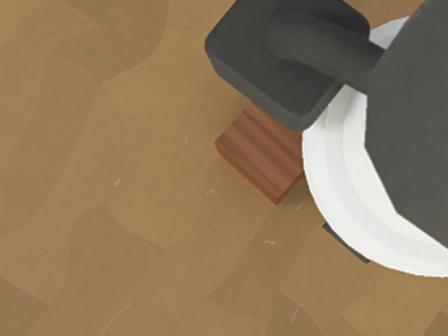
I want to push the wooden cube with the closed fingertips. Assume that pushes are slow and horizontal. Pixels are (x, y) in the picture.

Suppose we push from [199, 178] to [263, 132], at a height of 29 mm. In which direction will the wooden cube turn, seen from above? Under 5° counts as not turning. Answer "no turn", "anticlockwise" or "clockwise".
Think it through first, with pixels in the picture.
In the picture, it goes mostly right.
The center of mass is at [273, 145].
The push's line passes above the center of mass.
Pushing right, above the center of mass, turns it clockwise.
Answer: clockwise
